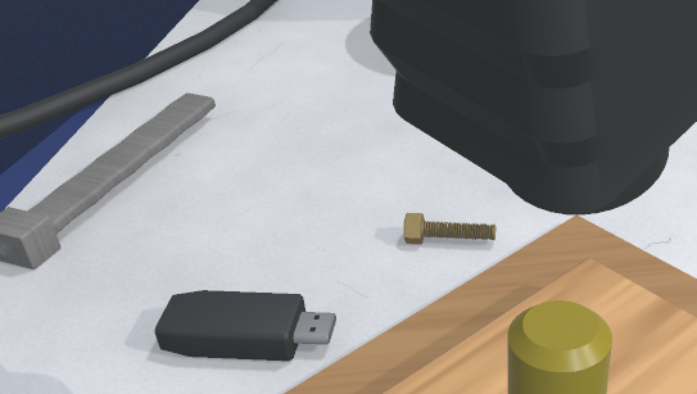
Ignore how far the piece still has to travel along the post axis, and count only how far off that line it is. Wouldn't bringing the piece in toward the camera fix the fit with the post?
No

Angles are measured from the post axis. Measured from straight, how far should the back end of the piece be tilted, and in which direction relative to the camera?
16°, away from the camera

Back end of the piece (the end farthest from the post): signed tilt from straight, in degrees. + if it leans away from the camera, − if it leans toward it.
-16°

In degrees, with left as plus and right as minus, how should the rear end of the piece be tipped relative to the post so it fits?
-7°

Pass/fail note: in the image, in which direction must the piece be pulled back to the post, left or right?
Left

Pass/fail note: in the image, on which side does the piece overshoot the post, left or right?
Right

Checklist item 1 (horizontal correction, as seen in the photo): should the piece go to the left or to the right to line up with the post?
Left
